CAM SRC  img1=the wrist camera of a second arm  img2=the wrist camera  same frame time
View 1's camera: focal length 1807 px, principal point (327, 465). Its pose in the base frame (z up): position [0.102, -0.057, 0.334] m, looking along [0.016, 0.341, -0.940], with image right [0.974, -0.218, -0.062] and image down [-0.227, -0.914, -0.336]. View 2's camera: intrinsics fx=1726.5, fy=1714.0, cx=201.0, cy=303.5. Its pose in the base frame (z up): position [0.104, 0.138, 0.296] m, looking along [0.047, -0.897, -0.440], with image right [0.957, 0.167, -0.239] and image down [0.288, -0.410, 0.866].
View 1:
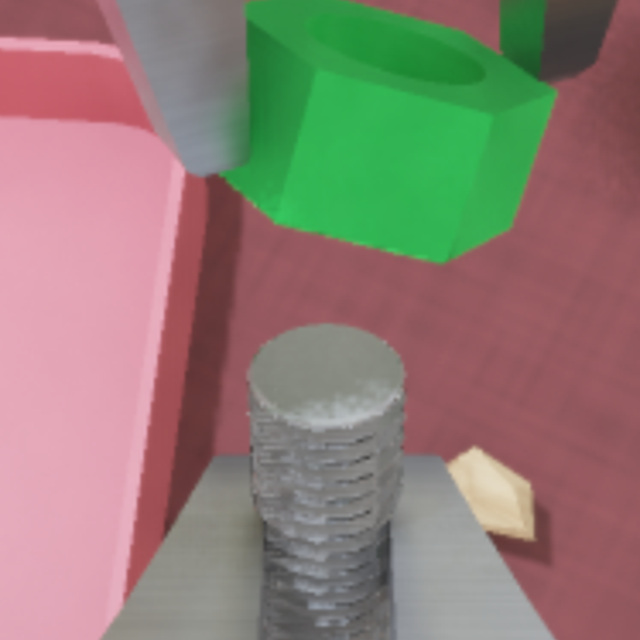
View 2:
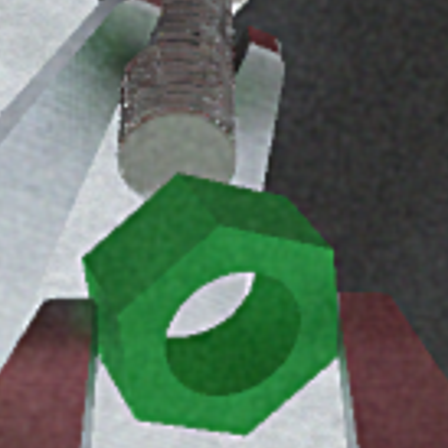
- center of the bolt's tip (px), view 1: (326, 370)
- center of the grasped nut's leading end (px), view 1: (352, 193)
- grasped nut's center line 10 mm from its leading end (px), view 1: (394, 51)
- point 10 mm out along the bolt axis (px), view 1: (326, 261)
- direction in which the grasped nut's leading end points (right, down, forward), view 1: [-0.26, 0.85, 0.45]
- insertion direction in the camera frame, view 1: [0.00, 0.73, 0.69]
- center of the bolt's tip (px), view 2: (177, 162)
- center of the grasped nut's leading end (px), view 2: (191, 277)
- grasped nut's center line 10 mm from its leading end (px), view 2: (232, 334)
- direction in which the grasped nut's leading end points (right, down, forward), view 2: [-0.35, -0.50, 0.79]
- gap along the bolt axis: 16.2 mm
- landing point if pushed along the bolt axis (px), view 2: (191, 172)
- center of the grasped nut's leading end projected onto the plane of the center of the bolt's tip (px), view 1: (350, 375)

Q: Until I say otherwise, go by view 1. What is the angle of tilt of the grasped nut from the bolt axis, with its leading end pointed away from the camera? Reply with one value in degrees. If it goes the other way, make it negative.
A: -15

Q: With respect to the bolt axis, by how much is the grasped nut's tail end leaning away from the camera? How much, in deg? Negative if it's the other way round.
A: 15

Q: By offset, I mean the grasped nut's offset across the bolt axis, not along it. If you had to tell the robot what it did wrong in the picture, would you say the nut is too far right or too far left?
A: I'd say it's too far right.

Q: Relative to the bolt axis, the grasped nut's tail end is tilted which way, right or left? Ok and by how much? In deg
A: 15° right

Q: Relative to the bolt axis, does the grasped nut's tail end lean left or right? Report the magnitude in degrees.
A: 15° right

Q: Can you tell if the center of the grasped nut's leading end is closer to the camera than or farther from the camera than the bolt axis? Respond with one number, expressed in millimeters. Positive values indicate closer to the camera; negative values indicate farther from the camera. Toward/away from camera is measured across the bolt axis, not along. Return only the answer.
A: 0.6

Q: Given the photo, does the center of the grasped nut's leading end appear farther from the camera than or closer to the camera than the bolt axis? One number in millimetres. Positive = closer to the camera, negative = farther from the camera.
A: 0.6

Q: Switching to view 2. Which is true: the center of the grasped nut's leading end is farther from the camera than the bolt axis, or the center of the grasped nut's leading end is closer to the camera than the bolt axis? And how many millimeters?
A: 1.3 mm farther

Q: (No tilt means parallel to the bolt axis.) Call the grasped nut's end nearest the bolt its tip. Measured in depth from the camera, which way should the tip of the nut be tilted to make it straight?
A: Toward the camera

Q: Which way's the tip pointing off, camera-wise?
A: Away from the camera.
